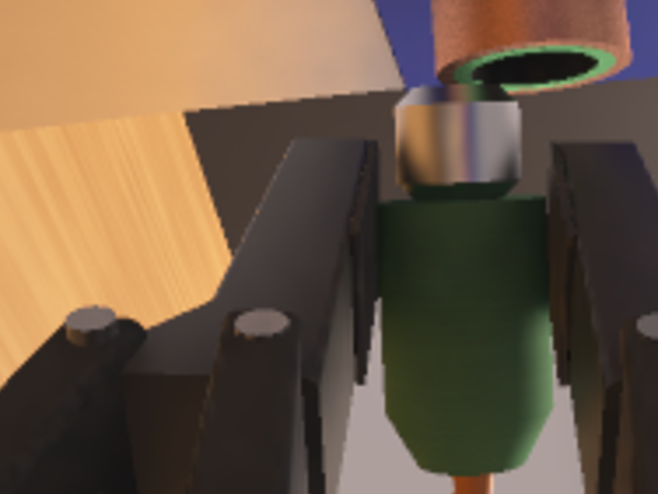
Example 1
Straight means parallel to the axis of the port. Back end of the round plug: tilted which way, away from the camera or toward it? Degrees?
Away from the camera, 11°
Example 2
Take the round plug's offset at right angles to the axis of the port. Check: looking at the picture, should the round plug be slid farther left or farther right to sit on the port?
Farther right
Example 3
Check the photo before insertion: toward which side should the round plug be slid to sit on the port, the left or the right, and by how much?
The right, 10 mm
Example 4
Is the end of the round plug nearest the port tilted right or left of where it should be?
right
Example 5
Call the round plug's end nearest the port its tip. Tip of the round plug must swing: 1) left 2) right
1
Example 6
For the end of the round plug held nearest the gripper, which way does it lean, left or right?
left
